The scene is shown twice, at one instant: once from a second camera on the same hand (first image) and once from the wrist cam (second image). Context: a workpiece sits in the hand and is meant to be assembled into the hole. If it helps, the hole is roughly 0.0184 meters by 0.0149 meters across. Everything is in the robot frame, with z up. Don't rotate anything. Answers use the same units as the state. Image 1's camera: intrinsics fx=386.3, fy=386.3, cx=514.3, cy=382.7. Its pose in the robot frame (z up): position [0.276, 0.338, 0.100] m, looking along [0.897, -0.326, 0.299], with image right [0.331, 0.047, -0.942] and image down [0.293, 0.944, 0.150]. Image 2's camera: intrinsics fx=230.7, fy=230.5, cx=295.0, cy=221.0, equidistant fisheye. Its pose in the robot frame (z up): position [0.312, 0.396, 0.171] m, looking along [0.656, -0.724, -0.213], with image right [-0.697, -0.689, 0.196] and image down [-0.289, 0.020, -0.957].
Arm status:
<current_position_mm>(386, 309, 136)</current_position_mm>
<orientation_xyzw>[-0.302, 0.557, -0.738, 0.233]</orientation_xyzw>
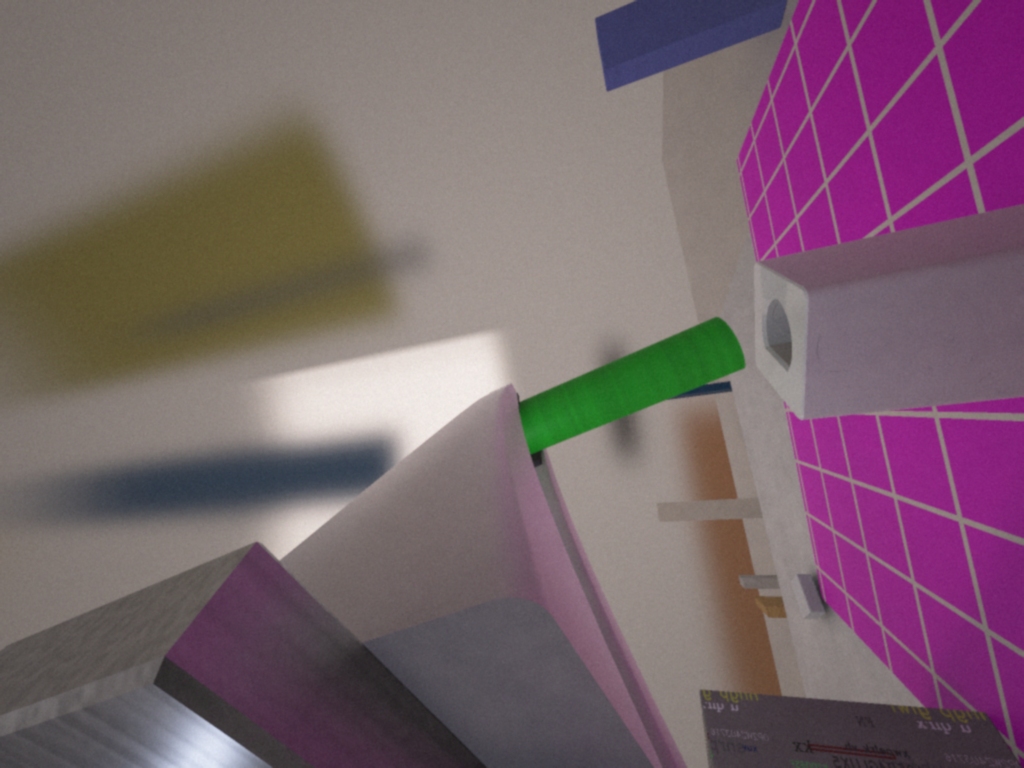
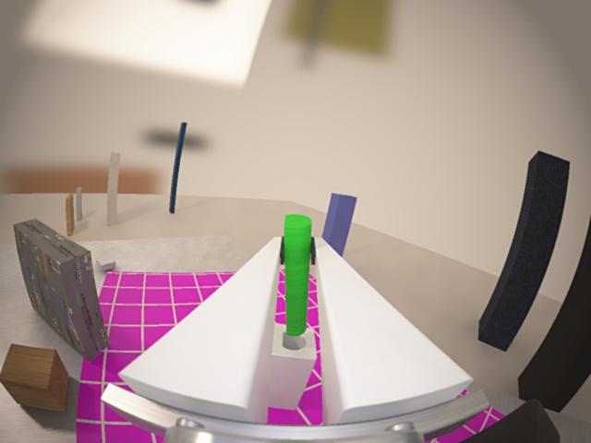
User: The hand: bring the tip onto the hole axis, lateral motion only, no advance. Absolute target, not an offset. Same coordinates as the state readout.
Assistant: (385, 309, 136)
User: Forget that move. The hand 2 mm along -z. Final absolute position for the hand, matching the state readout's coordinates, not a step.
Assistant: (386, 309, 134)
